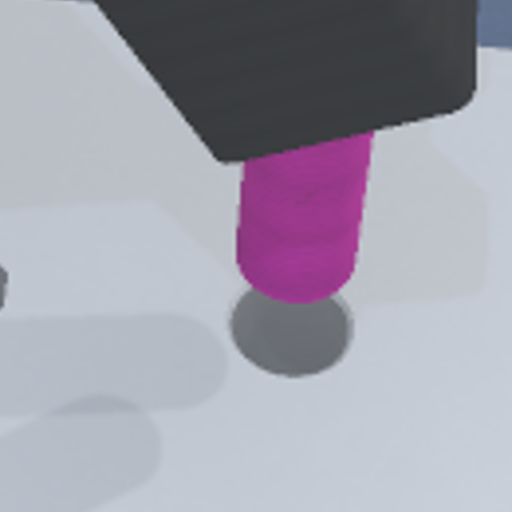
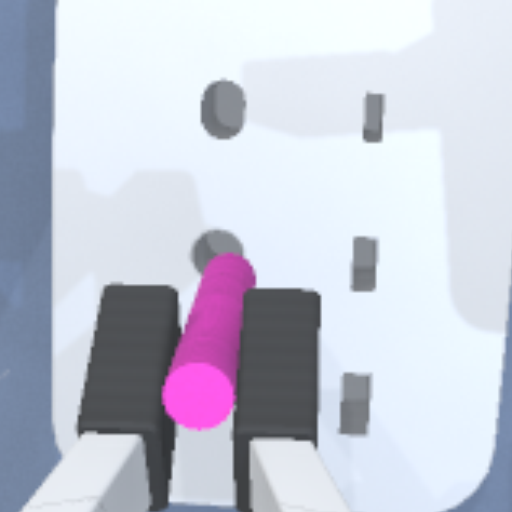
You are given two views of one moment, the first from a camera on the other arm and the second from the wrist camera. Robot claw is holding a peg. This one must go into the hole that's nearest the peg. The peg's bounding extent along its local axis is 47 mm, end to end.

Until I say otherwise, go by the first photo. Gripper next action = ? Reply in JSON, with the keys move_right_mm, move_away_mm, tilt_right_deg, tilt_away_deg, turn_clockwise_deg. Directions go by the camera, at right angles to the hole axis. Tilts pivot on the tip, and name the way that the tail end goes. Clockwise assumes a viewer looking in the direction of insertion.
{"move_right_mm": 0.5, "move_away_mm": 3.0, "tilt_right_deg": 2, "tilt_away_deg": 2, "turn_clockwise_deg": 0}
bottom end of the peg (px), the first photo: (295, 253)
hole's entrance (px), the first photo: (290, 324)
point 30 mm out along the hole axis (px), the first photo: (345, 26)
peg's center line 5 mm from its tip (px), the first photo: (301, 206)
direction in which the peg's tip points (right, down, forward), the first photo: [0.02, 0.58, 0.82]
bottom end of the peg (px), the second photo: (229, 279)
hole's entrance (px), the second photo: (217, 256)
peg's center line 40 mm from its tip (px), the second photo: (204, 374)
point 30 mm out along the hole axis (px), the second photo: (191, 304)
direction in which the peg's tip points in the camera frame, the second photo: [0.00, -0.32, 0.95]
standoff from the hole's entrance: 11.6 mm
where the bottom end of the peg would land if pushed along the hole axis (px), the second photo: (237, 262)
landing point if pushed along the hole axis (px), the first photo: (276, 360)
